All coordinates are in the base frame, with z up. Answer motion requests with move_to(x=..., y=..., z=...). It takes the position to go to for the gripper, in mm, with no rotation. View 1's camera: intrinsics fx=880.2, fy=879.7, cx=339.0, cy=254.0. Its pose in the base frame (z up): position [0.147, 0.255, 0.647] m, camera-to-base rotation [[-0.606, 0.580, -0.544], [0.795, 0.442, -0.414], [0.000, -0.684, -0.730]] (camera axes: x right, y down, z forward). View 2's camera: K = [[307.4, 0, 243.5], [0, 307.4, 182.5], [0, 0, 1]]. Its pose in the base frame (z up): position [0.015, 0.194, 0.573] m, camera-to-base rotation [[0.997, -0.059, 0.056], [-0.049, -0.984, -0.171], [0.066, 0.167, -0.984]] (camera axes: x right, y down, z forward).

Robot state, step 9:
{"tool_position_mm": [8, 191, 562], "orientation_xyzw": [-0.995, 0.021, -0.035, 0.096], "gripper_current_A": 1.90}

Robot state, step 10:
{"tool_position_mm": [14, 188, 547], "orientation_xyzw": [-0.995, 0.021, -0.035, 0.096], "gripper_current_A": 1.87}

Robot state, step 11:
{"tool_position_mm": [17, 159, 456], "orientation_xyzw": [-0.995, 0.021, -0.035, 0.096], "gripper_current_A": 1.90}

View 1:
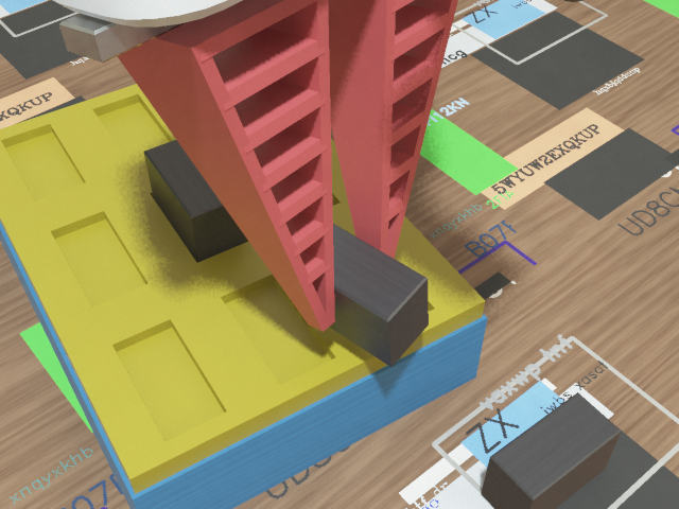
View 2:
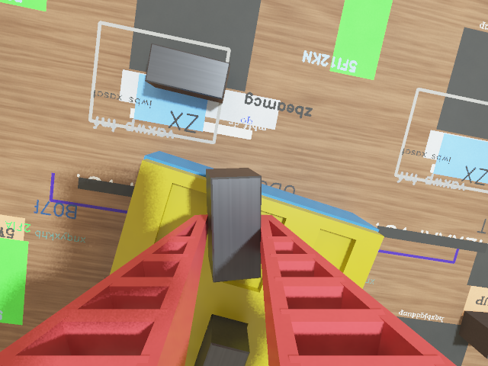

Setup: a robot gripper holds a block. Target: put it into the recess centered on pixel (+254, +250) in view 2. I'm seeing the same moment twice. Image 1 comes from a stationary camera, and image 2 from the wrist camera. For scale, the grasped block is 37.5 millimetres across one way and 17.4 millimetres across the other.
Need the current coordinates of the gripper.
[17, 159, 456]
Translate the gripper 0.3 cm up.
move_to(x=17, y=159, z=459)
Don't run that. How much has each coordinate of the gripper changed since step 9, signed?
[9, -32, -106]
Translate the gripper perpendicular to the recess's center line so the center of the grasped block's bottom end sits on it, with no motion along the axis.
move_to(x=28, y=137, z=456)
